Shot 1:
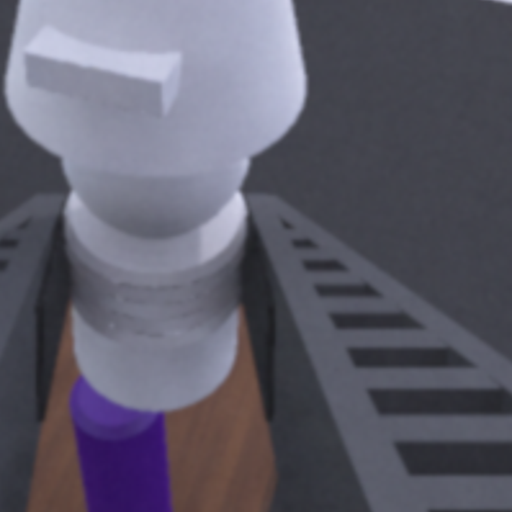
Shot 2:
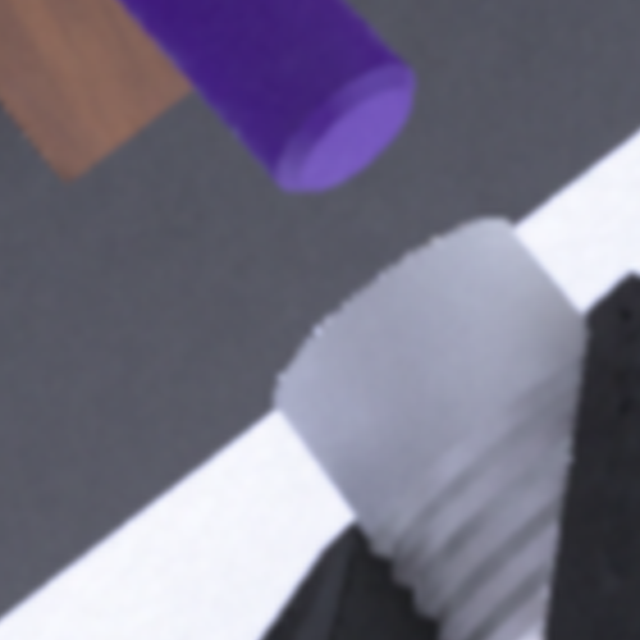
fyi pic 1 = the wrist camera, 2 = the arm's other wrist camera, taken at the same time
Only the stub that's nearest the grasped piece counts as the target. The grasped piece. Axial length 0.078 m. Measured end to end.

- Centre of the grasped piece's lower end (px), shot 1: (155, 341)
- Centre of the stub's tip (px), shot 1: (115, 391)
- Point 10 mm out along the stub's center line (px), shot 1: (110, 351)
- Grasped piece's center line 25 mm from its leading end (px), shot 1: (155, 221)
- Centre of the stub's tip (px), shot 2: (356, 140)
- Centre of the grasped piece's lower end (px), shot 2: (394, 315)
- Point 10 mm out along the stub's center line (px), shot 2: (430, 221)
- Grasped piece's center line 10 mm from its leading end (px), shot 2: (466, 408)
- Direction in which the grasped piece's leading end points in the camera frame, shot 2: [-0.62, -0.71, 0.33]
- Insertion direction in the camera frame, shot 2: [-0.66, -0.68, 0.33]
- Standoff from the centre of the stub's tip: 14 mm
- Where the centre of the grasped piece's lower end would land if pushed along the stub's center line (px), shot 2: (291, 197)
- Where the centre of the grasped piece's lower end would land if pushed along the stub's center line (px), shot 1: (160, 399)

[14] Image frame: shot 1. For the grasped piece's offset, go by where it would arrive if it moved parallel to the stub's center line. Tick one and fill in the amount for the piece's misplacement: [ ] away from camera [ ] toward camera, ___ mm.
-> Toward camera, 2 mm

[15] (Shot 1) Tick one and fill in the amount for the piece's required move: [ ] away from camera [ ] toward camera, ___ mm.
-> Away from camera, 2 mm

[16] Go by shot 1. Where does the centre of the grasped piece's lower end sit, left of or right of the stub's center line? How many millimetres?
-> 7 mm right

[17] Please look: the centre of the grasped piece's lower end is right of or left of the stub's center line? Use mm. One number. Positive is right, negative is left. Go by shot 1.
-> +7
